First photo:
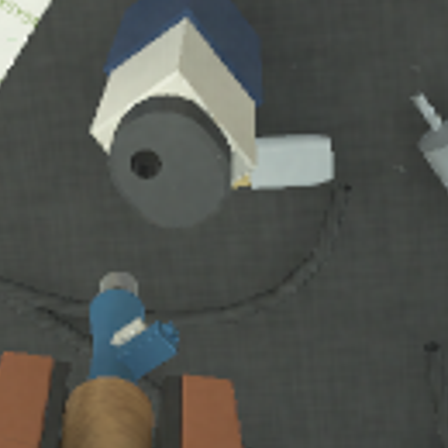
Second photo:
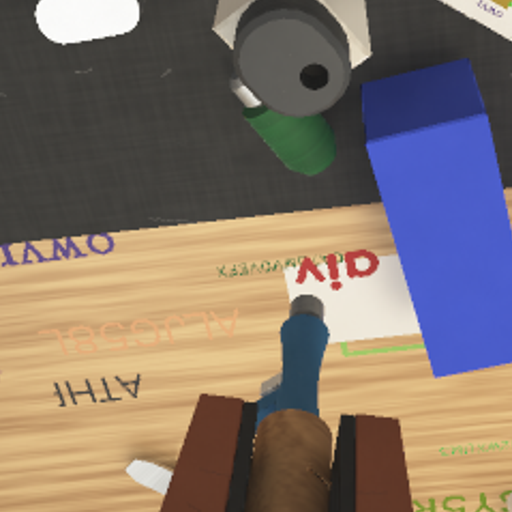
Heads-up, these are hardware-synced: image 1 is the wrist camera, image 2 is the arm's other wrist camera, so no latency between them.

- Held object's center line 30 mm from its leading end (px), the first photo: (108,420)
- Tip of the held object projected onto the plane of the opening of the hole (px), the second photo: (308,111)
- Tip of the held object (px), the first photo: (119,287)
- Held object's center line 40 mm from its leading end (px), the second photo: (287,502)

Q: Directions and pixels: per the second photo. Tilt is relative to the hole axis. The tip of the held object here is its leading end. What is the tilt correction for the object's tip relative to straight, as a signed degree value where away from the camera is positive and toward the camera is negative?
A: -2°

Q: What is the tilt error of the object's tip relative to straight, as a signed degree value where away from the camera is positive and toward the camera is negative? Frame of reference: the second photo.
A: +2°
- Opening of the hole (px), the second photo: (314,76)
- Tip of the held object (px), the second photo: (307,307)

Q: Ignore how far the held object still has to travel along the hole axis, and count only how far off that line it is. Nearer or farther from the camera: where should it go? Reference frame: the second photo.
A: nearer

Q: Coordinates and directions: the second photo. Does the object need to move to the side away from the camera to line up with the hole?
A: No
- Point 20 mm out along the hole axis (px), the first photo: (137,205)
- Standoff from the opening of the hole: 66.7 mm
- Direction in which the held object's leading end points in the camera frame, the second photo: [0.06, -0.47, 0.88]
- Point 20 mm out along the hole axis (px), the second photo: (314,121)
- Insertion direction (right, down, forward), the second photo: [-0.01, -0.51, 0.86]
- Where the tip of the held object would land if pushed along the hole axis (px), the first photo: (153,124)

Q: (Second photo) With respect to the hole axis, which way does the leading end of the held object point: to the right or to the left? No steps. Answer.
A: Right

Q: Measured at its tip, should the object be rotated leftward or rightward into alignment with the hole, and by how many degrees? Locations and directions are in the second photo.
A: Leftward, 4°
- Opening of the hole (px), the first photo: (145,164)

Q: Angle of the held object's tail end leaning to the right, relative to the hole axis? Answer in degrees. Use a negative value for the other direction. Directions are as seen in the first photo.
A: 4
